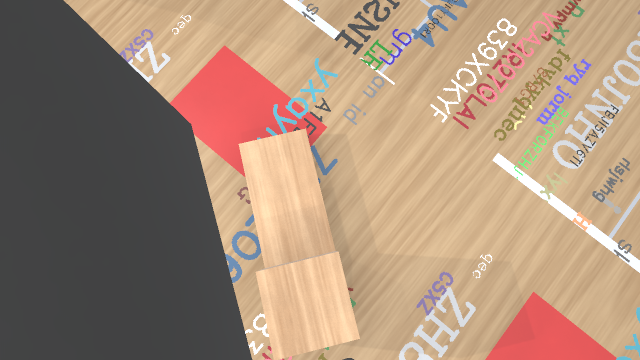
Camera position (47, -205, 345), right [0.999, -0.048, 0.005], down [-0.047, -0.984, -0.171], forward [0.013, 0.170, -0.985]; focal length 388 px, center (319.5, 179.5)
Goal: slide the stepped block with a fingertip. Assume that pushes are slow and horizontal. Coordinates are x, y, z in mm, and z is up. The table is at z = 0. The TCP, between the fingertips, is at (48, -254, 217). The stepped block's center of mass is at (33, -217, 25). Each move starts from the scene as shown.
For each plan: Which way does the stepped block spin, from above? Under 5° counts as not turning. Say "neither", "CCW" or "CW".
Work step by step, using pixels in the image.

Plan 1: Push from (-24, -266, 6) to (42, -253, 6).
Center of mass: (300, 263)
Path: (235, 324) to (314, 305)
Looking along the push, its line passes 37 mm right of the center of mass.
Pushing on the right turns it counterclockwise.
Answer: CCW

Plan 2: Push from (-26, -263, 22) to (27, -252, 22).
Center of mass: (300, 263)
Path: (229, 324) to (296, 308)
Looking along the push, its line passes 33 mm right of the center of mass.
Pushing on the right turns it counterclockwise.
Answer: CCW
